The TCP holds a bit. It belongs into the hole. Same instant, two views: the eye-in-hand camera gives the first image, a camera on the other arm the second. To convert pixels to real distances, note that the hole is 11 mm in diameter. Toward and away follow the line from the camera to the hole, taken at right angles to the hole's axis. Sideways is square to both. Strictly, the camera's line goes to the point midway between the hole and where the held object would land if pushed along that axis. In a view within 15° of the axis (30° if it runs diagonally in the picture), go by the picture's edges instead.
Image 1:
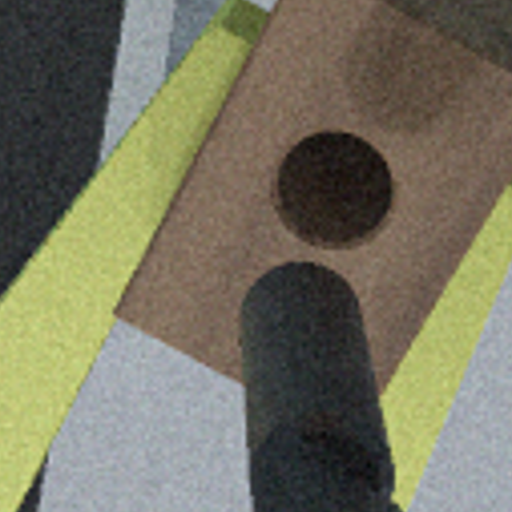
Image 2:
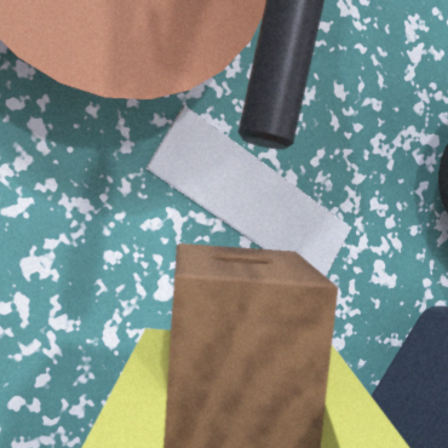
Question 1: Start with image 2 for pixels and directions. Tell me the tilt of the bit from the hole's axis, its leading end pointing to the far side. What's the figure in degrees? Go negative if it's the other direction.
-8
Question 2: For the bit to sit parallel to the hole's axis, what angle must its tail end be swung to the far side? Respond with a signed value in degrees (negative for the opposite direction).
-8
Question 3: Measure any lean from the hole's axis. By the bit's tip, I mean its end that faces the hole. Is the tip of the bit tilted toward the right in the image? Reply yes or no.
no
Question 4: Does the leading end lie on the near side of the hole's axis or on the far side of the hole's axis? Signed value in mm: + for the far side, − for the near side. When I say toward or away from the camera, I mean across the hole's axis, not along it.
-3.5
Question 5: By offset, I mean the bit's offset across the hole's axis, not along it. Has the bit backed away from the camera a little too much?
No
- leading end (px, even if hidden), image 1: [299, 315]
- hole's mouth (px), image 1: [334, 189]
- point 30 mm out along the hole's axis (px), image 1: [286, 302]
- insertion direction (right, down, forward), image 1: [0.15, -0.40, 0.90]
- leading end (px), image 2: [264, 143]
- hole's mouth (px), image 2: [242, 258]
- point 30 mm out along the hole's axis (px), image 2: [255, 100]
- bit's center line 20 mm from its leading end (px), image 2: [287, 35]
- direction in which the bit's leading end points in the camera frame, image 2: [-0.21, 0.98, 0.05]
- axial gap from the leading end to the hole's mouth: 22.1 mm
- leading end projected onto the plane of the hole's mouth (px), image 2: [254, 262]
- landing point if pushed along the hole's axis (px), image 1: [333, 231]
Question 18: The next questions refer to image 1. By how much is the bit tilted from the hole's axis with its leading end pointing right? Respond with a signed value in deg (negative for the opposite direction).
-9
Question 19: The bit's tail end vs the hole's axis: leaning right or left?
right
